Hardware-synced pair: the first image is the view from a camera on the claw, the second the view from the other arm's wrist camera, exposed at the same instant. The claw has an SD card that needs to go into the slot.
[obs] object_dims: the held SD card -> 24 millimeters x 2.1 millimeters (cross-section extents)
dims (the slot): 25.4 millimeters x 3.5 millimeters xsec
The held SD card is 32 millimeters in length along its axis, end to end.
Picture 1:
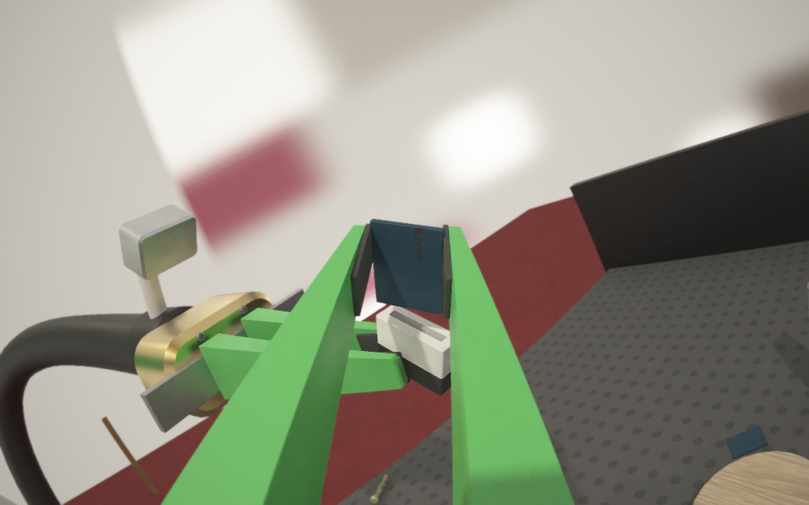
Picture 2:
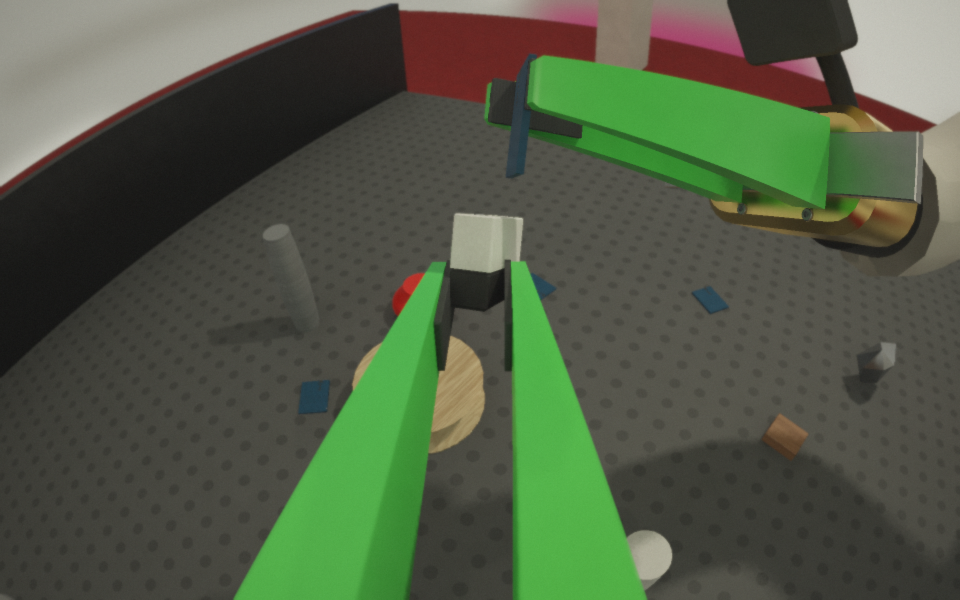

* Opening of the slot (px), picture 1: (416, 325)
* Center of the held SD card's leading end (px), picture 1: (409, 307)
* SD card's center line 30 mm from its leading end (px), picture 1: (406, 230)
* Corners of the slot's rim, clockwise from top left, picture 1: (388, 314), (394, 310), (447, 336), (441, 341)
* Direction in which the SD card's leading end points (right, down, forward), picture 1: [0.03, 0.87, 0.50]
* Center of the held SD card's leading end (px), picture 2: (513, 176)
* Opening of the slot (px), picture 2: (492, 215)
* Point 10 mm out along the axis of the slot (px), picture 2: (495, 180)
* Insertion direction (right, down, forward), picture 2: [-0.09, 0.98, 0.17]
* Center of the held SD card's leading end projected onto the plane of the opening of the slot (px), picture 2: (510, 217)
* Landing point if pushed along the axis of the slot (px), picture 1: (409, 332)

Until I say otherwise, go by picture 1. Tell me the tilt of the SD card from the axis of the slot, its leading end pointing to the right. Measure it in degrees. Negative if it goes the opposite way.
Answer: +1

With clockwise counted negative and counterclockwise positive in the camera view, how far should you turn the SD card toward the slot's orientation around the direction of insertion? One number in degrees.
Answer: -21°

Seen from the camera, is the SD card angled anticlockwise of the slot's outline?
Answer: Yes

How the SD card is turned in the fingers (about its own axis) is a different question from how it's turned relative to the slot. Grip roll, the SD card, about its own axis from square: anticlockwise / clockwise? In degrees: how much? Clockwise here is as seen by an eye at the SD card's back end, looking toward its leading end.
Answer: Clockwise, 17 degrees

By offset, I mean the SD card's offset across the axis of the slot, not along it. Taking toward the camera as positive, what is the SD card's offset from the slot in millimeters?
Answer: 4.2 mm

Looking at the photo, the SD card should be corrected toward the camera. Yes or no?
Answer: No
